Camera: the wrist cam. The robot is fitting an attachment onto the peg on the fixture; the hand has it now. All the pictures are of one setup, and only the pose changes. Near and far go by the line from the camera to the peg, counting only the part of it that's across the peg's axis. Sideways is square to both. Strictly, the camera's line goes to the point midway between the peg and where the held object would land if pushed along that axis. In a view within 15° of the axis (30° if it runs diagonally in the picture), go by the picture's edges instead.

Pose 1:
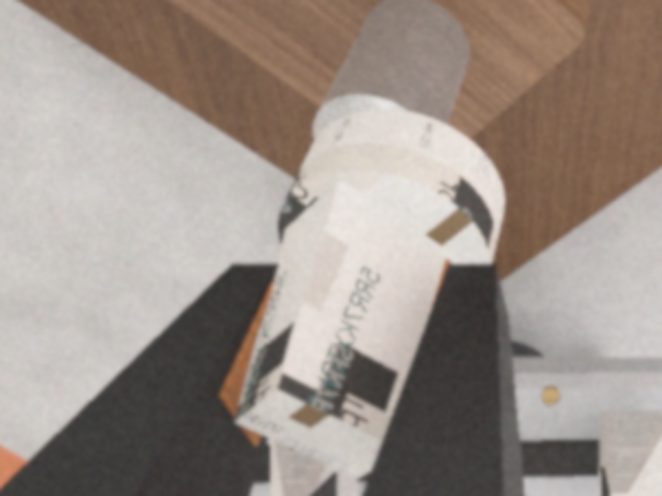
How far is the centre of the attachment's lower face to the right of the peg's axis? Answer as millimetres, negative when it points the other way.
+6.7

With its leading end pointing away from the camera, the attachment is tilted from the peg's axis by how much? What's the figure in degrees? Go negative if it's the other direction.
0
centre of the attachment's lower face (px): (408, 187)

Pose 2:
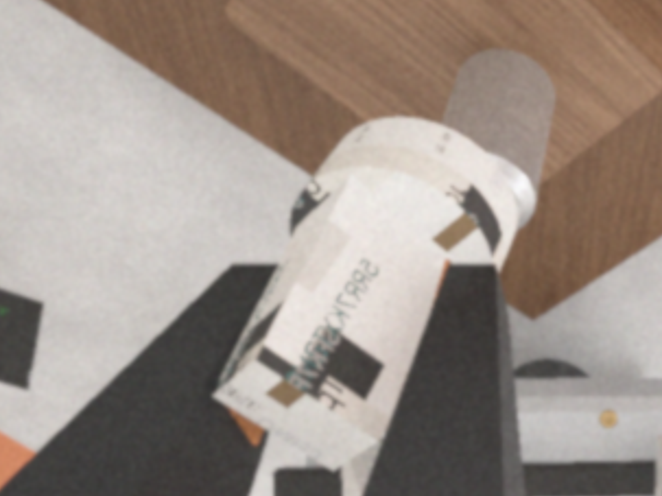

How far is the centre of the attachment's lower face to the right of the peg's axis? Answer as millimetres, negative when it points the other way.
-7.6

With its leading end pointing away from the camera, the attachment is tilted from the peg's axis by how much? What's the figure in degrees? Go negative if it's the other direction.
+5
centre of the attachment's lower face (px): (424, 200)

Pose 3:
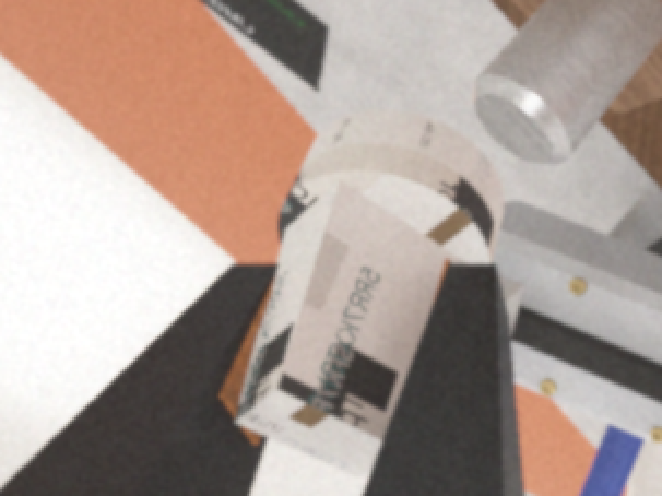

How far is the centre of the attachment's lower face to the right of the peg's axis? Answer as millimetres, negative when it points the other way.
-6.2

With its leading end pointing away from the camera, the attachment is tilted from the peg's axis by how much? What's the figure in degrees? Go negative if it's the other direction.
+28
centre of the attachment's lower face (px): (408, 187)

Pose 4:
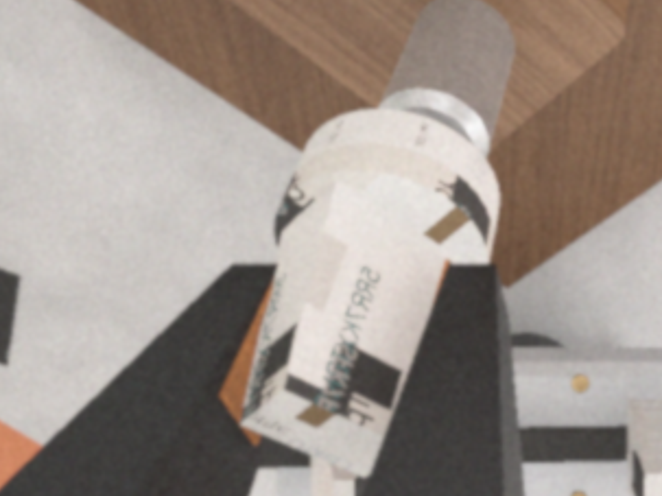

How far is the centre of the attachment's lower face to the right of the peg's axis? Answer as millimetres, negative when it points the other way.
-1.5

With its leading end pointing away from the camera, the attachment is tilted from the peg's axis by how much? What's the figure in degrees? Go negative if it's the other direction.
+1
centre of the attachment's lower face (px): (403, 188)

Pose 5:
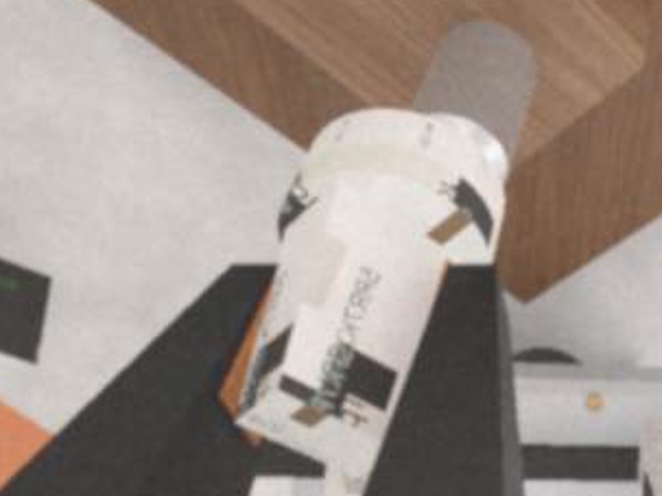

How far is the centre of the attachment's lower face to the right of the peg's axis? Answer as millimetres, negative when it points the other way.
-4.4
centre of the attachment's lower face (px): (408, 187)

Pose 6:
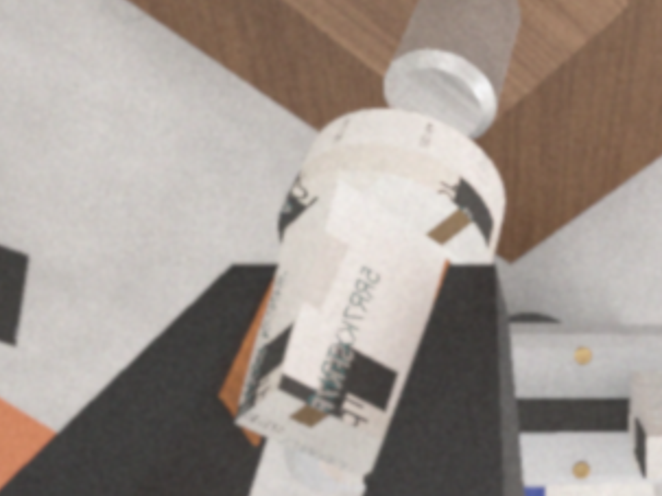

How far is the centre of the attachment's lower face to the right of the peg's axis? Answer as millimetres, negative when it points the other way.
0.0

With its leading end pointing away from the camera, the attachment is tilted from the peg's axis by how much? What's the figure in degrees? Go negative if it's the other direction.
0
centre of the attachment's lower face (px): (408, 187)

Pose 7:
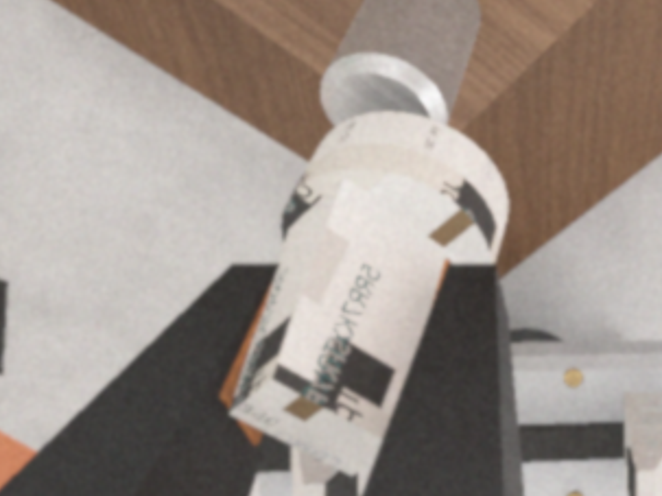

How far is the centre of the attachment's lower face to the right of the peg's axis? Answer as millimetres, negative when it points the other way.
+8.1

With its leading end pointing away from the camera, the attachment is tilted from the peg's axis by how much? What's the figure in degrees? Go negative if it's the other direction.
+2
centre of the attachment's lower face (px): (413, 192)

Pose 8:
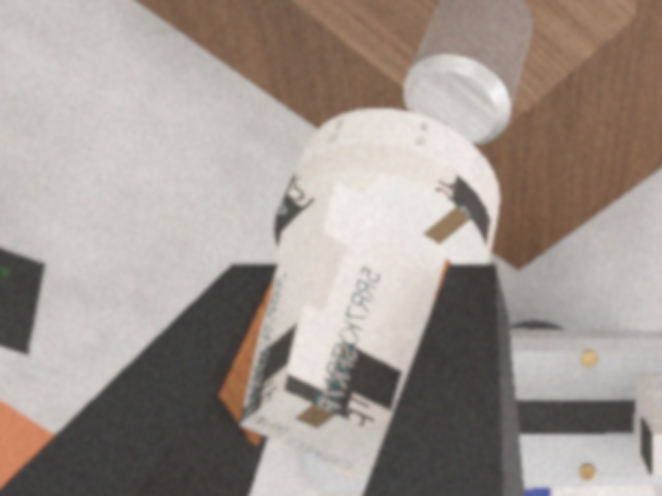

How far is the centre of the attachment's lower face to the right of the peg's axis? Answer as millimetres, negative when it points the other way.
-3.3

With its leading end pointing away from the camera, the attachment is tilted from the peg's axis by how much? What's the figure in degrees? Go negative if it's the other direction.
0
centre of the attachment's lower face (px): (403, 187)
